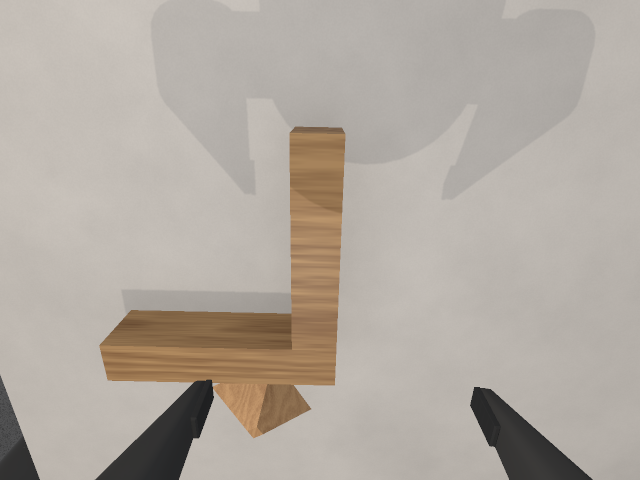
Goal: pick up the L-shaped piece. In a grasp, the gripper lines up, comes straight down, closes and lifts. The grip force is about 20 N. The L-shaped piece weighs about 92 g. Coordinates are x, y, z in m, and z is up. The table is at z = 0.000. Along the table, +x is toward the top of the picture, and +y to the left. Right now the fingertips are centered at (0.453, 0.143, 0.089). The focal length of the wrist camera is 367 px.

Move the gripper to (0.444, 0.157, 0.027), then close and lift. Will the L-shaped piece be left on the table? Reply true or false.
false
